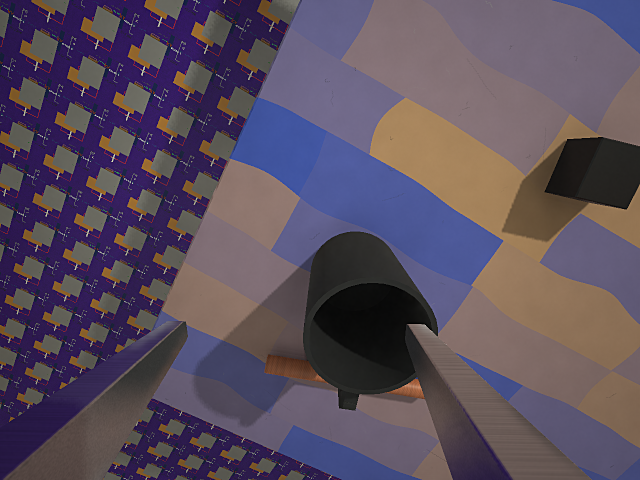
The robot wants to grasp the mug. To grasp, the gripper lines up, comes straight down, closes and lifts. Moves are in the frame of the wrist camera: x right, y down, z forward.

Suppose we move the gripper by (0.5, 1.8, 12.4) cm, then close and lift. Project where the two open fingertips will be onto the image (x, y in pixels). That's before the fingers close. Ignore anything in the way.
(264, 304) and (365, 305)

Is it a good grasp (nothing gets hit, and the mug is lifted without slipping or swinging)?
Yes.

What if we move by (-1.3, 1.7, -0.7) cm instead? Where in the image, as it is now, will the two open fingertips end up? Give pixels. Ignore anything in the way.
(138, 386) and (372, 390)

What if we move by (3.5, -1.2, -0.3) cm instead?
(282, 297) and (507, 299)
